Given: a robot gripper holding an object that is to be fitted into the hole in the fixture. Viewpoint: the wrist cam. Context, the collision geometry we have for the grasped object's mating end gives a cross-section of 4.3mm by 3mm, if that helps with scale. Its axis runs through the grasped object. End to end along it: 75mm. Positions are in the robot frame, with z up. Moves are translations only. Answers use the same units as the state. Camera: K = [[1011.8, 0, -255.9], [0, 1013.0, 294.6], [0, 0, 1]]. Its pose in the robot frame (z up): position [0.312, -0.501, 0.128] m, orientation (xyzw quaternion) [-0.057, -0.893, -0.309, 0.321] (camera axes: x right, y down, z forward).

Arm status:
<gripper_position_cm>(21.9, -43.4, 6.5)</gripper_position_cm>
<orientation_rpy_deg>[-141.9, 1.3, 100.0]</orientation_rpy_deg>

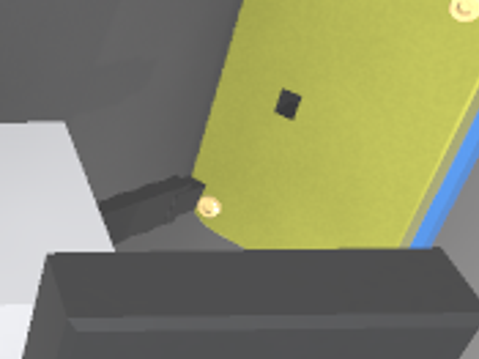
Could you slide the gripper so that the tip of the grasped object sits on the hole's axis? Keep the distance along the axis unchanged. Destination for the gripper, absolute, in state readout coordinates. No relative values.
(21.9, -43.3, 6.1)
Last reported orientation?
[-141.9, 1.3, 100.0]
